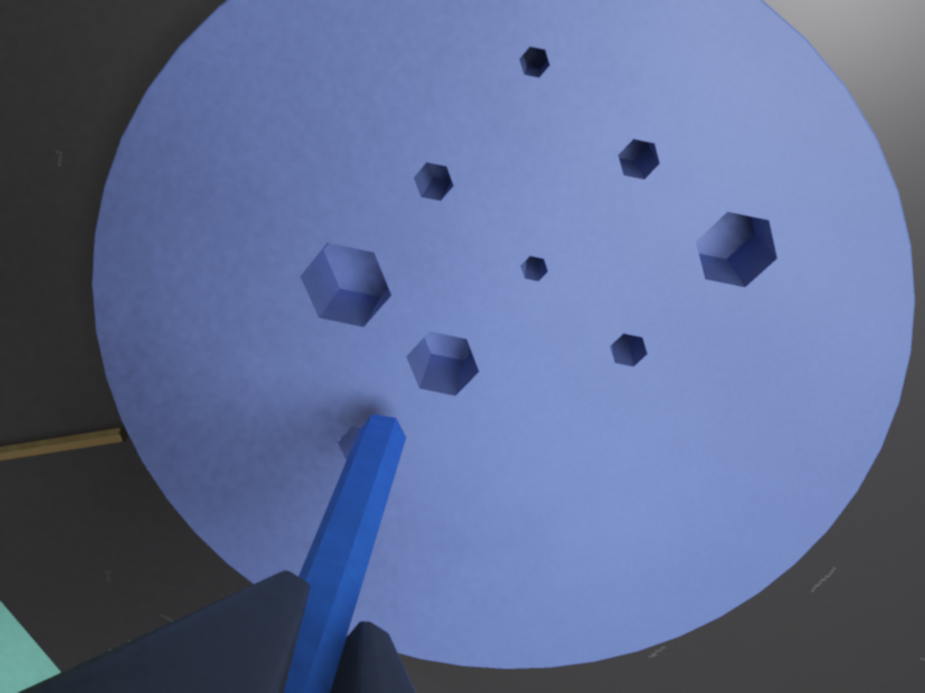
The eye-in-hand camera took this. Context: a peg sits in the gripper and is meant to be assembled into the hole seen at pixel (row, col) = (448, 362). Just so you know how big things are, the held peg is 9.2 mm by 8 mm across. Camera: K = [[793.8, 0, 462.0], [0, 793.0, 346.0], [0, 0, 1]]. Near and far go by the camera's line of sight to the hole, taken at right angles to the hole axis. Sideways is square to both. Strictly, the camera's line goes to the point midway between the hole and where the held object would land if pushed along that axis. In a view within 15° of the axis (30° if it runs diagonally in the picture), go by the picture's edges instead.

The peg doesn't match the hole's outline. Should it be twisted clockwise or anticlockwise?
clockwise
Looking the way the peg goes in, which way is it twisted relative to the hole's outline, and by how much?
Counterclockwise, 4°
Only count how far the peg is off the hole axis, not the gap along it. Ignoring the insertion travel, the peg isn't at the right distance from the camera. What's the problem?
It's too close to the camera.
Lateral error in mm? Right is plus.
2.7 mm
